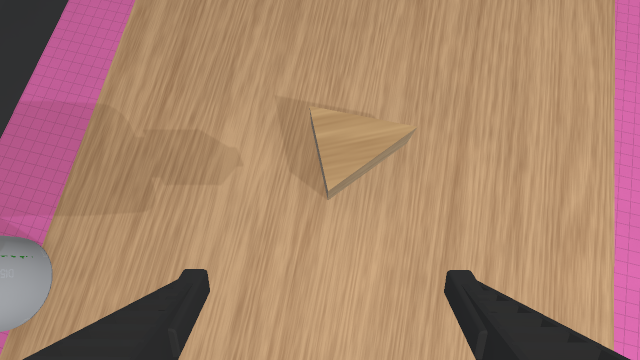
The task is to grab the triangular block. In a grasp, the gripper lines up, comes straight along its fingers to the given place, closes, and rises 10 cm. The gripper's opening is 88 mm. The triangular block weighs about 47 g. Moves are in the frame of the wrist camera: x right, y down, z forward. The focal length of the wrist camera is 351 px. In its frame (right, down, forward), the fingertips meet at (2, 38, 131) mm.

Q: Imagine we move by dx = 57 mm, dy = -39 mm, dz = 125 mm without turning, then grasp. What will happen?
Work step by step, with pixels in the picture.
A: Open fingertips: (341, 178) and (462, 178)
Their height above the table: 17 mm
Way in: a finger hits the triangular block at (329, 189).
Answer: A finger hits the triangular block on the way in.
